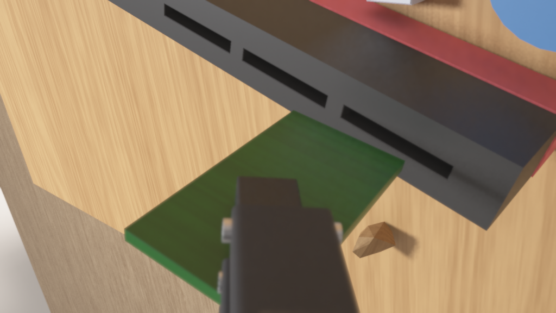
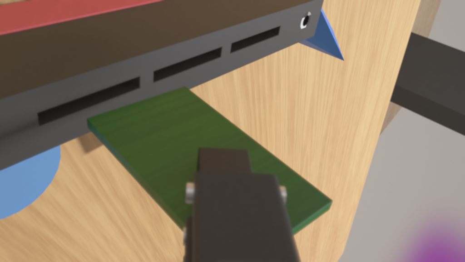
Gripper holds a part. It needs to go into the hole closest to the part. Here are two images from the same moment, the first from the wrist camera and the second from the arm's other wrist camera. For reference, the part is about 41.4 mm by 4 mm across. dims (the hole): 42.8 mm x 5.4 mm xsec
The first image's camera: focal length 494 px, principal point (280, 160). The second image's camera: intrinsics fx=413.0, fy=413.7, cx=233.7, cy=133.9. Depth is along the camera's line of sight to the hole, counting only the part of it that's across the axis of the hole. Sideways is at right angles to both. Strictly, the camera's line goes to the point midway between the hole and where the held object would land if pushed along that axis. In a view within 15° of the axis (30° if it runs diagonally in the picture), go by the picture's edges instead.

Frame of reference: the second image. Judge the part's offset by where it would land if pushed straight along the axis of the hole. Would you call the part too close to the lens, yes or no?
No

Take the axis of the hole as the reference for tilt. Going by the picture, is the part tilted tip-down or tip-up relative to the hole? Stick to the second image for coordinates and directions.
tip-up

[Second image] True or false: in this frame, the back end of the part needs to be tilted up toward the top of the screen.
True

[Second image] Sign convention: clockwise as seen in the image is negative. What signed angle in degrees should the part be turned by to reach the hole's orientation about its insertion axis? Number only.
-2

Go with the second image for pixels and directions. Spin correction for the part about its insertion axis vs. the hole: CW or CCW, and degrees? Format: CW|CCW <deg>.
CW 2

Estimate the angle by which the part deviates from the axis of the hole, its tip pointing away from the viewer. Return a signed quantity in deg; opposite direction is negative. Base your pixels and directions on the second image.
+5
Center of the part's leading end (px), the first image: (345, 138)
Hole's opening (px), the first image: (393, 140)
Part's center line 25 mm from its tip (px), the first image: (306, 174)
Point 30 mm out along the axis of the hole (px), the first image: (340, 177)
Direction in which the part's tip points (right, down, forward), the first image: [0.55, -0.44, 0.71]
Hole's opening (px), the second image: (94, 99)
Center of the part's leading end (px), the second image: (139, 105)
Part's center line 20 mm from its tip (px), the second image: (170, 133)
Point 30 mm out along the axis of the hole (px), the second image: (147, 137)
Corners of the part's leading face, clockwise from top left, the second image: (86, 117), (184, 85), (184, 94), (87, 127)
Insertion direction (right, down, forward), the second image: [-0.76, -0.47, 0.46]
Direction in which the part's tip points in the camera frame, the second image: [-0.66, -0.52, 0.54]
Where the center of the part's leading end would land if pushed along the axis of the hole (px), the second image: (117, 90)
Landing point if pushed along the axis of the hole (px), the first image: (367, 125)
